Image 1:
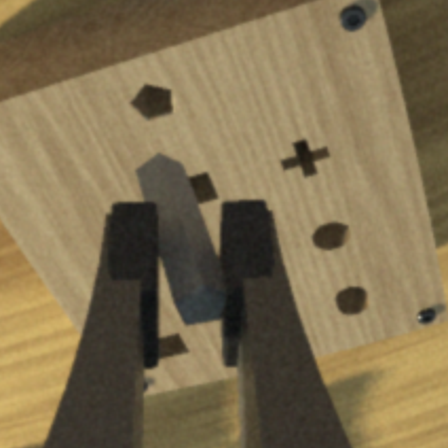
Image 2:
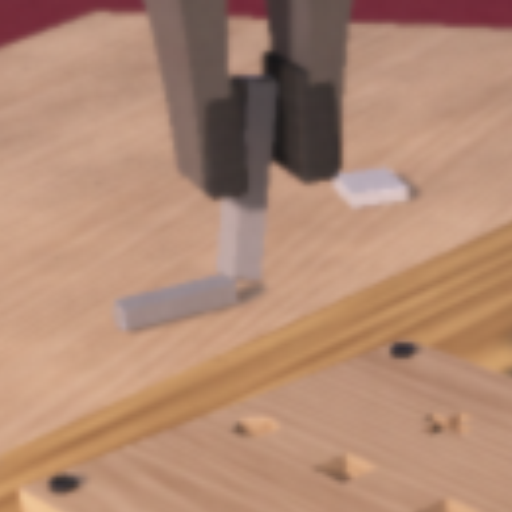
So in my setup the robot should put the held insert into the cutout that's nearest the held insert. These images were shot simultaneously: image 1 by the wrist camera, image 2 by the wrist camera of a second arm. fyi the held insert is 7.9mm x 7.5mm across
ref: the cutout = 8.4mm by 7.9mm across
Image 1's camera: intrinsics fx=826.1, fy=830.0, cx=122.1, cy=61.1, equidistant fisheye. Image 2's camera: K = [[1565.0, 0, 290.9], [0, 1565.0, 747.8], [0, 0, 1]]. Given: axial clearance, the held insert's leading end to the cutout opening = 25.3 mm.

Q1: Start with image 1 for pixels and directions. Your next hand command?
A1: Swing the held insert's back end 11° left and 5° away from the camera, pivoting on its leading end. Turn it 19° counterclockwise, as seen from its back end. Shift the held insert 0.001 m left and 0.005 m away from the camera. Then slide it straight in.
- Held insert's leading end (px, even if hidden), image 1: (158, 171)
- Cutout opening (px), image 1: (153, 102)
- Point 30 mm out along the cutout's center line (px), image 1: (152, 211)
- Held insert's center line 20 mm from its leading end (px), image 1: (185, 252)
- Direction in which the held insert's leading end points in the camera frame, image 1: [-0.15, -0.47, 0.87]
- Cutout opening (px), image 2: (254, 426)
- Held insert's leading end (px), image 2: (240, 277)
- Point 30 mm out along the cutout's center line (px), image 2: (240, 258)
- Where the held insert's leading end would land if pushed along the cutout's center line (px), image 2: (252, 416)
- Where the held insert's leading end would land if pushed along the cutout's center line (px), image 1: (159, 82)
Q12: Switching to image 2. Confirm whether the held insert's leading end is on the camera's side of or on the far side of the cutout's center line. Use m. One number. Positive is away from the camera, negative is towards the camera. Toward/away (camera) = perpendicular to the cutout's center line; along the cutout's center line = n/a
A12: 0.005
